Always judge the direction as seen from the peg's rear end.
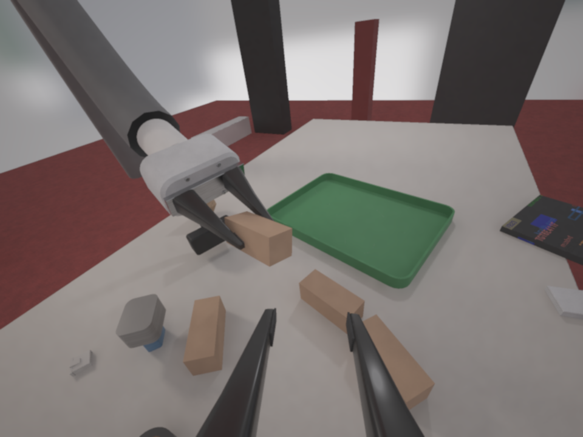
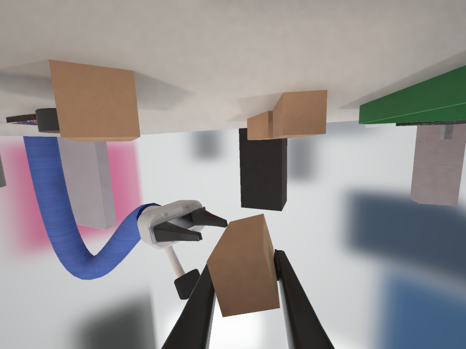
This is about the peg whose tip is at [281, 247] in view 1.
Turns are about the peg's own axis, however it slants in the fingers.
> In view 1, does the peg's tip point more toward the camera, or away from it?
Toward
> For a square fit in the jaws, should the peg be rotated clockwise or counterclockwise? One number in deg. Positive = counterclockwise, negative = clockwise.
-18.0
